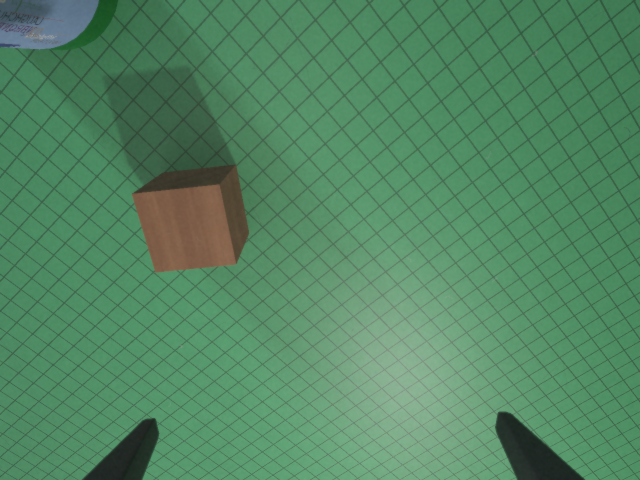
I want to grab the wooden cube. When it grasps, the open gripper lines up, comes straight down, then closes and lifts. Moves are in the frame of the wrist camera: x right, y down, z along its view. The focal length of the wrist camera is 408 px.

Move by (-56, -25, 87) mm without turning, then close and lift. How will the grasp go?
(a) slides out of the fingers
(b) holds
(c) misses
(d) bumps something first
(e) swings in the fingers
c
